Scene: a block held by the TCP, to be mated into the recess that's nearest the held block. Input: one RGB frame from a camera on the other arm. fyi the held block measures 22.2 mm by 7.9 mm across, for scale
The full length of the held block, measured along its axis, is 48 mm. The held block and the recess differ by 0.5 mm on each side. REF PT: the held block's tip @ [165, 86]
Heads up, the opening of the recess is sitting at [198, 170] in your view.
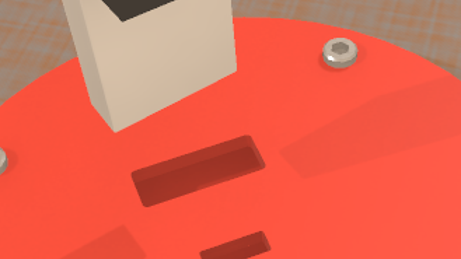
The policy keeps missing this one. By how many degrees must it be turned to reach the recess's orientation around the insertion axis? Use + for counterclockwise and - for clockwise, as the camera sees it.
-12.8°
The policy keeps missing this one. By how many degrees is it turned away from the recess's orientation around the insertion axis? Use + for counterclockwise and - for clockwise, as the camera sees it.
12.8°
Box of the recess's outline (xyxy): [129, 133, 267, 208]
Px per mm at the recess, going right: 5.6
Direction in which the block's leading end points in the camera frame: [0.03, 0.57, 0.82]
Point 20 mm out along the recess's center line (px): [186, 92]
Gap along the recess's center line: 2.42 cm
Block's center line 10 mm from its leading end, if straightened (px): [156, 38]
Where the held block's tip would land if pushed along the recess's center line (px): [182, 182]
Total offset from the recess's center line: 0.39 cm
